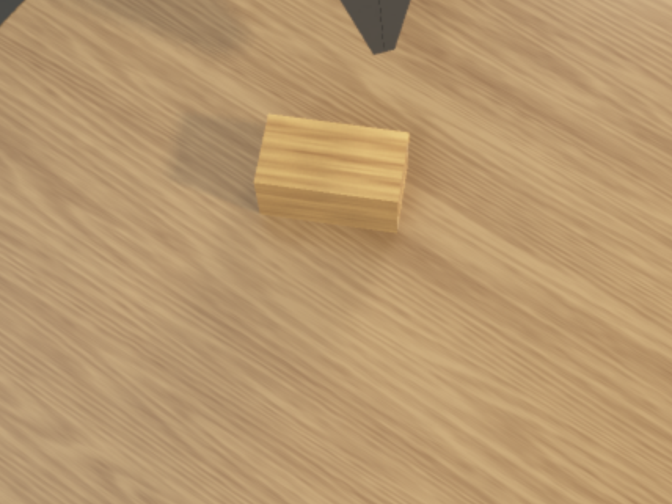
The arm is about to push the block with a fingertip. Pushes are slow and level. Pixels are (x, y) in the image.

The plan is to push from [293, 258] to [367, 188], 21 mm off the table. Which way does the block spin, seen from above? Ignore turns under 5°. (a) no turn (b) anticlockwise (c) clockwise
b
